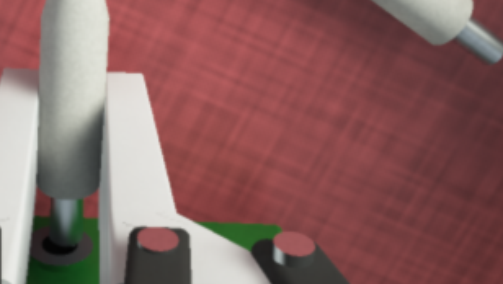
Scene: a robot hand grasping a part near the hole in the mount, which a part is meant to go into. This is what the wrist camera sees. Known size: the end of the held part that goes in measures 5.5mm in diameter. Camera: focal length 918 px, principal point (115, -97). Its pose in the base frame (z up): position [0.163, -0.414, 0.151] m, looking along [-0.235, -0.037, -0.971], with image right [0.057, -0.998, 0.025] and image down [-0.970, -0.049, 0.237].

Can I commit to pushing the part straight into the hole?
Not yet. Swing the part's tail end 3 deg away from the camera, pivoting on its leading end. Move the part 1 mm left and 1 mm towards the camera. Then guide it straight in.

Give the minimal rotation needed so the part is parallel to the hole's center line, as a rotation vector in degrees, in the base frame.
[0, 3, 0]

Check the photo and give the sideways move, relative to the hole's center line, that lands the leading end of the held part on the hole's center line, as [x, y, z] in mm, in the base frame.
[0.0, 1.0, 1.1]

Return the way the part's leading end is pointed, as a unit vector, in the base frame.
[-1.00, -0.01, -0.05]

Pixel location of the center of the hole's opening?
(59, 244)

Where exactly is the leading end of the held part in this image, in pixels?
(65, 239)

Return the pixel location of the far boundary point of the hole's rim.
(60, 233)

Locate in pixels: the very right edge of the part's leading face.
(77, 240)

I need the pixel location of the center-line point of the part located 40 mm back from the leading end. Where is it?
(75, 14)

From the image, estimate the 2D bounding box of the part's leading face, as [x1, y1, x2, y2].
[54, 232, 77, 247]

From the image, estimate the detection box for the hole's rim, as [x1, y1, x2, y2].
[41, 233, 77, 255]

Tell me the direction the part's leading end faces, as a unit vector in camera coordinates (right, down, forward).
[-0.05, 0.96, 0.28]

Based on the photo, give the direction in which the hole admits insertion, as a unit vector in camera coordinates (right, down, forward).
[-0.06, 0.97, 0.23]

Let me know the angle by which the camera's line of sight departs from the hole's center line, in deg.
56 deg

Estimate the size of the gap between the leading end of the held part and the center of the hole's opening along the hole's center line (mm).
0 mm

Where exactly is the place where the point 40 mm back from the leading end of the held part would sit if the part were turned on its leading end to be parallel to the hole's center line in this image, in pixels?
(77, 10)

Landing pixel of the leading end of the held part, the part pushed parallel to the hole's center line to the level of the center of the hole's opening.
(65, 240)
